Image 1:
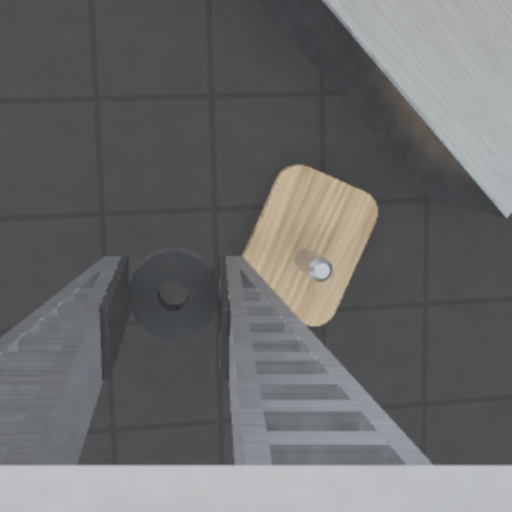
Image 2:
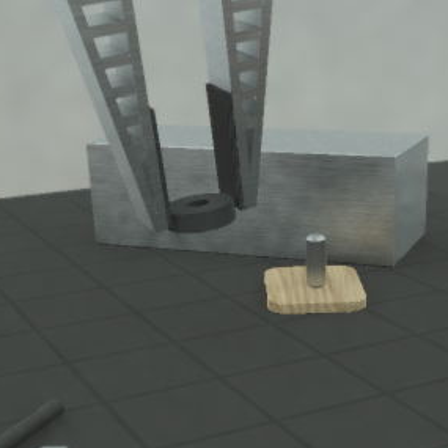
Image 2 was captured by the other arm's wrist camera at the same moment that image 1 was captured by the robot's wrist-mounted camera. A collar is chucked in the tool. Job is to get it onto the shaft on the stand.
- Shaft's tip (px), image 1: [322, 270]
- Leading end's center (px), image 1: [174, 290]
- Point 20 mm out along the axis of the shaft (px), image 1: [344, 286]
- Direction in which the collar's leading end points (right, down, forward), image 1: [0.00, -0.13, 0.99]
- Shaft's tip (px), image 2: [315, 235]
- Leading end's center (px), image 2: [201, 222]
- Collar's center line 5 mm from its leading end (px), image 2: [198, 207]
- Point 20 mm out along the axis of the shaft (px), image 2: [315, 178]
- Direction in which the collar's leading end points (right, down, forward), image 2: [0.13, 0.88, 0.45]
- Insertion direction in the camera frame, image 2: [0.01, 0.92, 0.40]
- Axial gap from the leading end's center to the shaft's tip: 10 mm
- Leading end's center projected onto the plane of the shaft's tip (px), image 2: [203, 252]
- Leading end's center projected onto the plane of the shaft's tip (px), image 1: [171, 282]
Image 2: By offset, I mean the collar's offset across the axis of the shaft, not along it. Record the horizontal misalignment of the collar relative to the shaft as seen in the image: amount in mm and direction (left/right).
39 mm left
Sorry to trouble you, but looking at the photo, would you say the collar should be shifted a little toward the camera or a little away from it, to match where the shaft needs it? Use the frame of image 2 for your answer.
away
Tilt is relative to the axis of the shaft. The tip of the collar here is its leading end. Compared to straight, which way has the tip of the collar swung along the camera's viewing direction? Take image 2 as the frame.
Away from the camera
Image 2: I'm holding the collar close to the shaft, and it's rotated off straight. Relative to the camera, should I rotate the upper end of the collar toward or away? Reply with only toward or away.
away
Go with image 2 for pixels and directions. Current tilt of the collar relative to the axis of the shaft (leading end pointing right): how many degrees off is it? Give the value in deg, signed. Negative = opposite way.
+7
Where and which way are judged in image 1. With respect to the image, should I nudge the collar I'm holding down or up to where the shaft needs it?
up
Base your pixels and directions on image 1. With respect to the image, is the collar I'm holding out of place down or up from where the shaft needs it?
down
